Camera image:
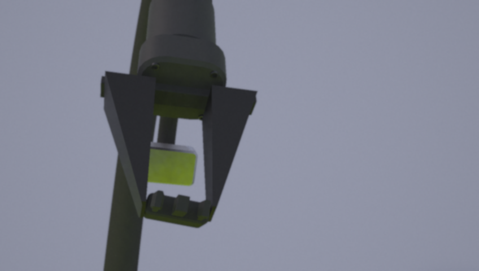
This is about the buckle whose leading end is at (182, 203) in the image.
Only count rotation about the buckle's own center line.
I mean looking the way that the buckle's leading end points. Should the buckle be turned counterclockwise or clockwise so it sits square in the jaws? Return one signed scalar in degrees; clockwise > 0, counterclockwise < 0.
+7
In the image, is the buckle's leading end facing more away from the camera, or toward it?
Toward
